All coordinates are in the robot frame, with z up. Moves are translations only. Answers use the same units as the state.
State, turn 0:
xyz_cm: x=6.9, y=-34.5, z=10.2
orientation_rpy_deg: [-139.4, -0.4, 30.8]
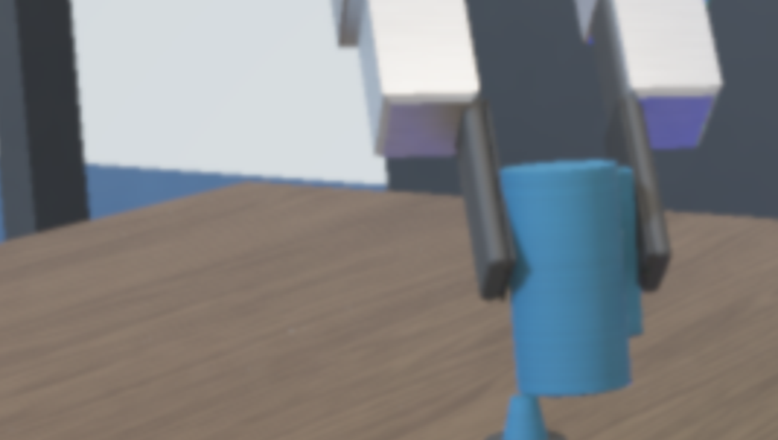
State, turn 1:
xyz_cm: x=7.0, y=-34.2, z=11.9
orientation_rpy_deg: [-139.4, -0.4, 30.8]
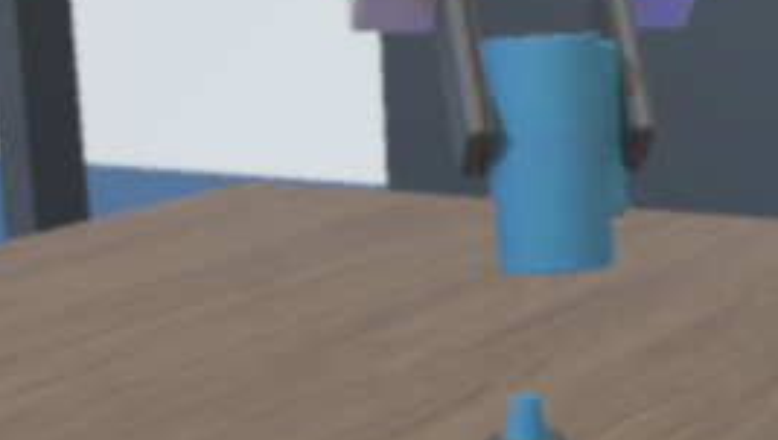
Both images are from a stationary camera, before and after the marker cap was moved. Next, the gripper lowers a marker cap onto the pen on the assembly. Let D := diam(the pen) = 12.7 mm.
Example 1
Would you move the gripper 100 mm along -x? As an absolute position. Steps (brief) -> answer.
Now at x=7.0, y=-34.2, z=11.9
Move by x=-10.0, y=0.0, z=0.0
x: 7.0 - 10.0 = -3.0
y: -34.2 + 0.0 = -34.2
z: 11.9 + 0.0 = 11.9
Answer: x=-3.0, y=-34.2, z=11.9
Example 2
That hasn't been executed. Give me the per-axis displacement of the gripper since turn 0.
x=0.1, y=0.3, z=1.7
